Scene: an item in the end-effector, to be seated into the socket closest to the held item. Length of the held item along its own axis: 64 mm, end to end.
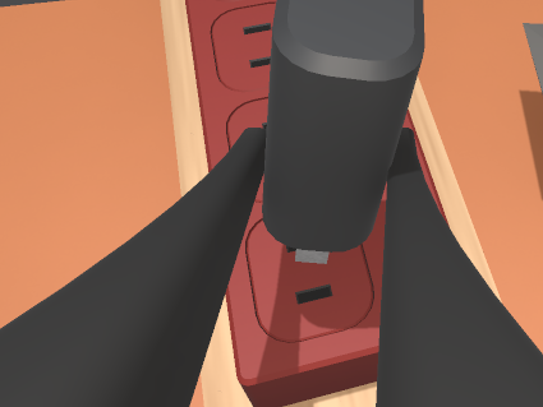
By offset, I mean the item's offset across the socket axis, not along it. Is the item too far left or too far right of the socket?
right
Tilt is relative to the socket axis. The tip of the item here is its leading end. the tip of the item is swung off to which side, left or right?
left
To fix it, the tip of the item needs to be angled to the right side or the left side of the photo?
It needs to be angled to the right side.
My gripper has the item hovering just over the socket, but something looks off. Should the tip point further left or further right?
Further right.
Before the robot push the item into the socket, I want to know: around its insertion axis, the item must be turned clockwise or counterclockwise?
Counterclockwise
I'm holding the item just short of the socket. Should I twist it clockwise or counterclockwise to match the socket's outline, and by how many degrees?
Counterclockwise, 15 degrees.
